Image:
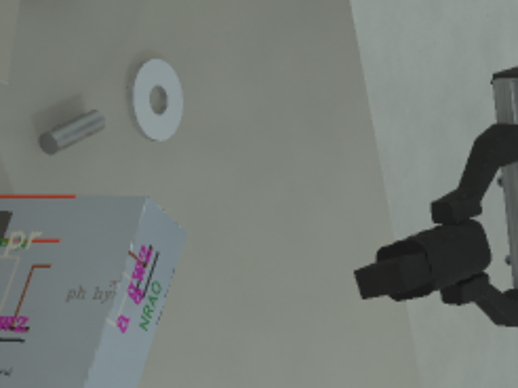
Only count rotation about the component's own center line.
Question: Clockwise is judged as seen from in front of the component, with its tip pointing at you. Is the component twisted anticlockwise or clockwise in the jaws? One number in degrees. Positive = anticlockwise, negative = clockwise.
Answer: +13

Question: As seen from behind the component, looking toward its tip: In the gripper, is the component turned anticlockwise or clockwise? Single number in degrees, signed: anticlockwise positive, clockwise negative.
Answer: -13

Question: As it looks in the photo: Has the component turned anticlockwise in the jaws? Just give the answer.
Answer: Yes

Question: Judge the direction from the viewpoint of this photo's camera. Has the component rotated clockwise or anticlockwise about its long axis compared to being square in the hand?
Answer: Anticlockwise
